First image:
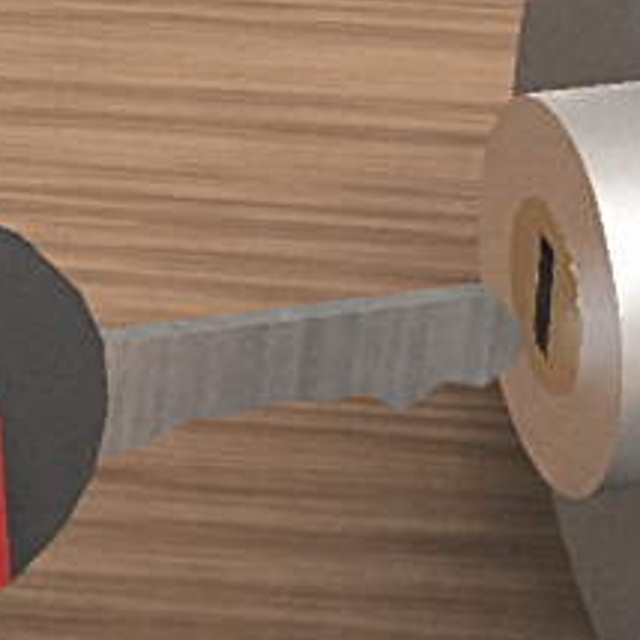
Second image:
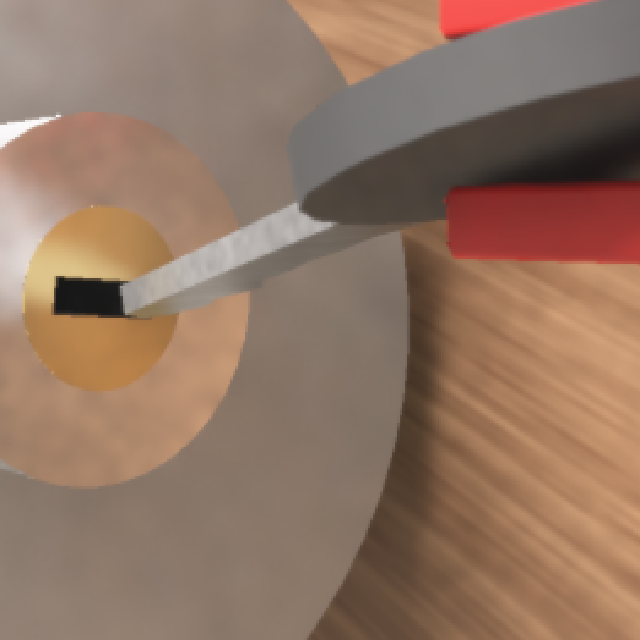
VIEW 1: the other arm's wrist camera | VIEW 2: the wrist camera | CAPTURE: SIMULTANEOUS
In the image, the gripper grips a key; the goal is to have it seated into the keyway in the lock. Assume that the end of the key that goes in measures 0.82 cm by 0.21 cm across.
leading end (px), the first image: (514, 338)
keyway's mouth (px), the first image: (544, 296)
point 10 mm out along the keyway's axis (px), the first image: (409, 315)
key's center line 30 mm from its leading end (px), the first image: (123, 393)
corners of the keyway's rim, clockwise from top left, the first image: (541, 231), (555, 251), (547, 360), (533, 339)
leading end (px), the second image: (154, 302)
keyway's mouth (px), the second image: (104, 298)
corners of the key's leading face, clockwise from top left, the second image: (138, 290), (166, 288), (171, 314), (142, 317)
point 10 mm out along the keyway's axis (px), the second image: (182, 303)
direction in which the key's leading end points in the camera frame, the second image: [-0.49, 0.26, 0.83]
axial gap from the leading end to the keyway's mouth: 2.0 mm
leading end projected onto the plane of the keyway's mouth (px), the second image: (139, 301)
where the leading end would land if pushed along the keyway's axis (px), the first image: (540, 334)

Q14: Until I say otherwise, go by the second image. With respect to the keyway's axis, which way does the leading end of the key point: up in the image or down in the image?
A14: down

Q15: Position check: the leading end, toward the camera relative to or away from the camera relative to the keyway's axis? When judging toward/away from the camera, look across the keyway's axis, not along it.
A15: away

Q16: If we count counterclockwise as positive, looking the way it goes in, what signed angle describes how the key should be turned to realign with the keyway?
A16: -7°

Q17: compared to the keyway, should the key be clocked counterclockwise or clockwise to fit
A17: clockwise

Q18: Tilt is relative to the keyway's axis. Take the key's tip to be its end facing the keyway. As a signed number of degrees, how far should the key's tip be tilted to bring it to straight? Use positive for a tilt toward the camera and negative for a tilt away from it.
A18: +10°

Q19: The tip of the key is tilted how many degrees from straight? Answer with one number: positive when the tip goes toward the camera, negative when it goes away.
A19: -10°
